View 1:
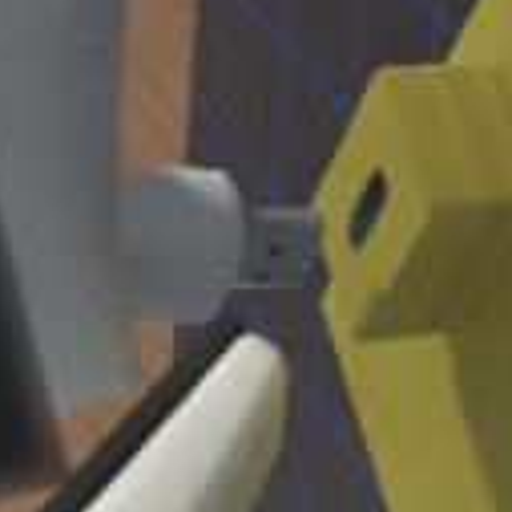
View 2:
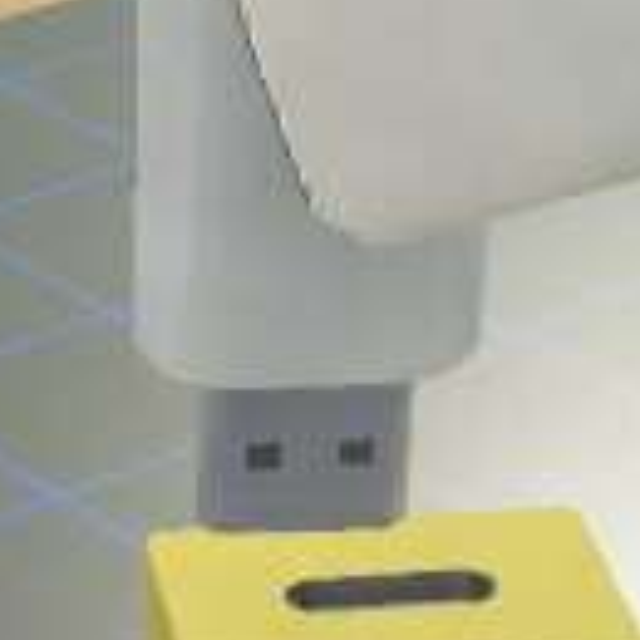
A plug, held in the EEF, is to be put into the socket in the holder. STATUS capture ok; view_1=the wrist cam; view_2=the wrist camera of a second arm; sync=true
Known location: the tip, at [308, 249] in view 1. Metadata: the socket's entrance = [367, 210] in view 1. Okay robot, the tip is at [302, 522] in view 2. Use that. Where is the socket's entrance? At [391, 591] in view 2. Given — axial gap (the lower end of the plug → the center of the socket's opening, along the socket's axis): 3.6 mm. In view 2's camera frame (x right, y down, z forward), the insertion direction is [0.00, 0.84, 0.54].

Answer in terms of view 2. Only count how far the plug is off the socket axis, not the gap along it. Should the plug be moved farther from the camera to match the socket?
Yes

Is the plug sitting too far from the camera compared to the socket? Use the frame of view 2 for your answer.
No

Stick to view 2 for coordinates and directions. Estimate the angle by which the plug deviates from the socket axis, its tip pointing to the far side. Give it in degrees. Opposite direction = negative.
-5.7

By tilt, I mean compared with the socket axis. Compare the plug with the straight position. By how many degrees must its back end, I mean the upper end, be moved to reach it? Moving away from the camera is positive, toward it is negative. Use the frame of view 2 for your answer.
-5.7°

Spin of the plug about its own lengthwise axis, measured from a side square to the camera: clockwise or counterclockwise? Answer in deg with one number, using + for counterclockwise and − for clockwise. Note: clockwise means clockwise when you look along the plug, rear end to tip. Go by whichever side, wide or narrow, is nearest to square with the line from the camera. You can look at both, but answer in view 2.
+11.6

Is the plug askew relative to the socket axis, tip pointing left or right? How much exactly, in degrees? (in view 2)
right, 0.2°
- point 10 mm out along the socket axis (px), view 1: [238, 221]
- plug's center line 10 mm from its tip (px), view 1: [177, 248]
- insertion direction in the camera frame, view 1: [0.90, -0.15, 0.41]
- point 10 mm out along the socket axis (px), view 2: [402, 363]
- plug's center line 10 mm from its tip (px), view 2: [309, 277]
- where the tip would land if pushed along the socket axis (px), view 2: [299, 603]
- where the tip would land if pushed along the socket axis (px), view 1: [353, 245]

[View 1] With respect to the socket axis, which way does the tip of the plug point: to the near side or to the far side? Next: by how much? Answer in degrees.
near side, 2.1°

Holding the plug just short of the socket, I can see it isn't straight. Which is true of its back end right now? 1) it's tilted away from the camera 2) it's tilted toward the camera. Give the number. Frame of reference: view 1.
1
